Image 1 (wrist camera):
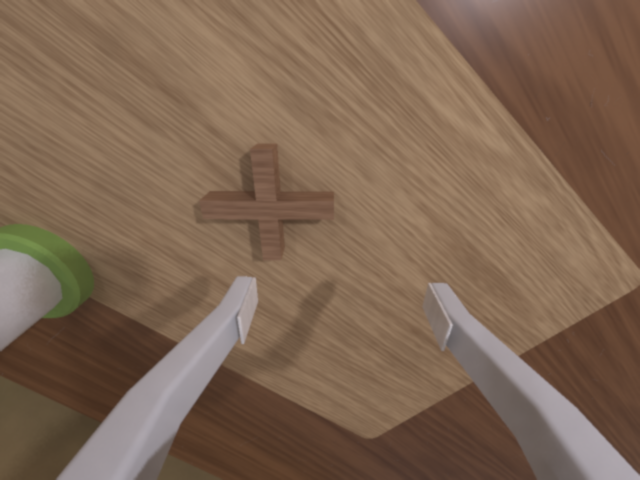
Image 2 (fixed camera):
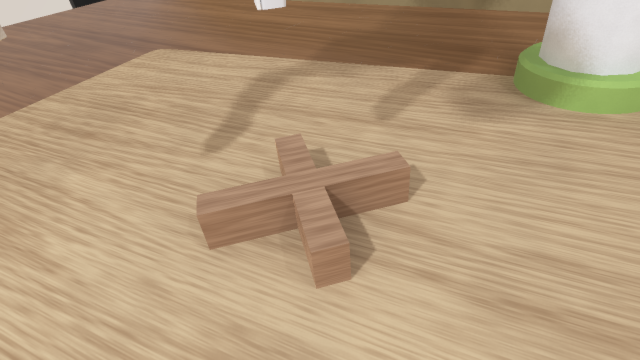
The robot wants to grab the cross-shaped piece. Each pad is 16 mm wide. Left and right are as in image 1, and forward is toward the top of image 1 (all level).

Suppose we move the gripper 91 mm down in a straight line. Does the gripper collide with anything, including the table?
Yes
